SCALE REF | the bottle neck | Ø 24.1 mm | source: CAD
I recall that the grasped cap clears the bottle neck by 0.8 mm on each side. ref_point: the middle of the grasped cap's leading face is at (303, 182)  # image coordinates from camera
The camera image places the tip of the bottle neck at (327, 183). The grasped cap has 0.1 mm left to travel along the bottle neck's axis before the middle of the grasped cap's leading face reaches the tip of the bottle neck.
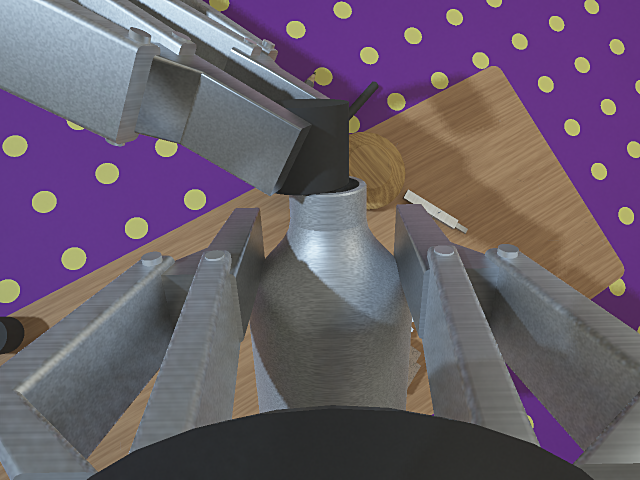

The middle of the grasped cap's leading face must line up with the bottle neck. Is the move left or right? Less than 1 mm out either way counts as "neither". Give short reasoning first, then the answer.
Leading end at (303, 182), bottle neck at (327, 183)
Gap along the axis ≈ 0.1 mm
Pushed straight on, it lands at (303, 182)
Its miss has a component of 23.8 px left
Scale that way ≈ 3.22 px/mm
Offset = 23.8 / 3.22 = 7.4 mm
Answer: Right
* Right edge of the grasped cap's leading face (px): (348, 180)
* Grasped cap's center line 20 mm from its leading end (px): (300, 115)
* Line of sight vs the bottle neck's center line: 74°
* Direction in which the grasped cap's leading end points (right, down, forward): [0.02, 0.92, 0.39]
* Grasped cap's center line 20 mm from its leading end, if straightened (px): (300, 115)
